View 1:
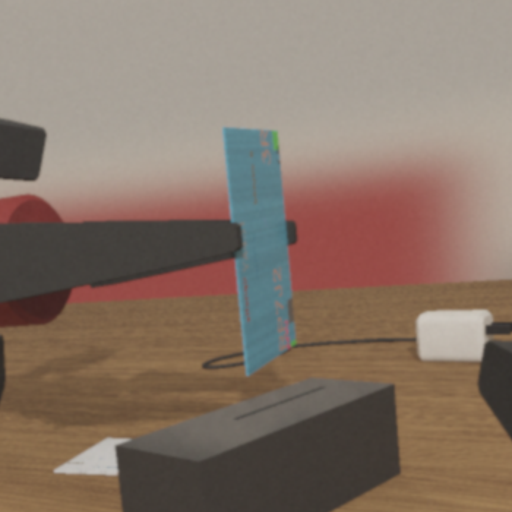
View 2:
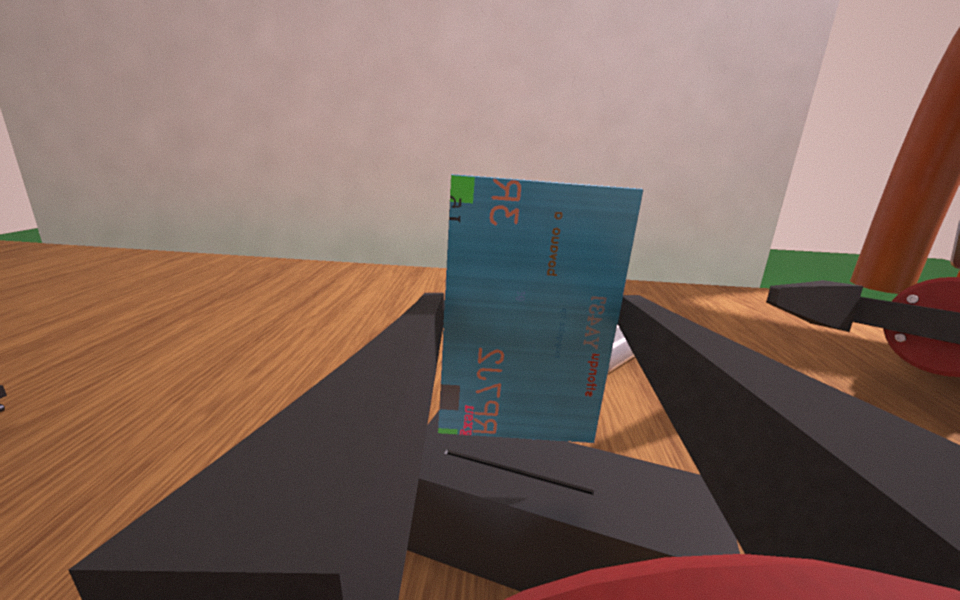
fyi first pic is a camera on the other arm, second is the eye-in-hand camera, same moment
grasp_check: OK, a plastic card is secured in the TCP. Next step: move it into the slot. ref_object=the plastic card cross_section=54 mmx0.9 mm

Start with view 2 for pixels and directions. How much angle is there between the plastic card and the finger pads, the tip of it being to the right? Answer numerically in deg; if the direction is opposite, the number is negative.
-4
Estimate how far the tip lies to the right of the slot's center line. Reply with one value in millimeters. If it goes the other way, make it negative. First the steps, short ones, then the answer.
Tip at (516, 437), slot at (515, 470)
Gap along the axis ≈ 16.6 mm
Pushed straight in, it lands at (513, 475)
Its miss has a component of 2.3 px to the left
Scale that way ≈ 2.79 px/mm
Offset = 2.3 / 2.79 = 0.8 mm
=> -0.8
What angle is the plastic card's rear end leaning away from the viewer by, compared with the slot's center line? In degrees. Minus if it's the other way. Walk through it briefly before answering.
If it were straight, the plastic card would be seen about 52° from end-on
It's seen about 53° from end-on
Its rear end leans 53 - 52 = 1° away from the viewer, so its tip points toward the viewer
=> +1
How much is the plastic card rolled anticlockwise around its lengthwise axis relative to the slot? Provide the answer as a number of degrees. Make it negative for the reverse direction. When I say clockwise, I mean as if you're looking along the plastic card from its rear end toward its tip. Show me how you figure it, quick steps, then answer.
Across its tip, its midline runs from (442, 432) to (589, 442)
Matched to the slot, that would run from (448, 418) to (591, 458)
So it's rolled about 19° anticlockwise
=> +19
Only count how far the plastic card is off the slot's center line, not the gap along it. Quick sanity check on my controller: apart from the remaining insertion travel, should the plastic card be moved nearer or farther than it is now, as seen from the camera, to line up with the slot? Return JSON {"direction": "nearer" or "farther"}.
{"direction": "farther"}
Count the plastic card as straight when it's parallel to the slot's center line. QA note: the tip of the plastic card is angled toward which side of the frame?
Left
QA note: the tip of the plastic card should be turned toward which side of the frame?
Right
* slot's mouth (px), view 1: (282, 402)
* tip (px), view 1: (273, 359)
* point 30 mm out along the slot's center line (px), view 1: (275, 324)
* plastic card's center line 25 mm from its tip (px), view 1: (267, 294)
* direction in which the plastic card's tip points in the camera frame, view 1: [0.12, 0.98, 0.16]
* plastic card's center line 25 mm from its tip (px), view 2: (524, 373)
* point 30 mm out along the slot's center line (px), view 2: (521, 400)
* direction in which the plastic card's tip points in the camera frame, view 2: [-0.07, 0.94, 0.32]
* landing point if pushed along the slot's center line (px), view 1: (276, 401)
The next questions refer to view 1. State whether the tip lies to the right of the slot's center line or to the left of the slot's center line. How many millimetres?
1.9 mm left
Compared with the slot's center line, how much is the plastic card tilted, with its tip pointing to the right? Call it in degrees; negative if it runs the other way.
0
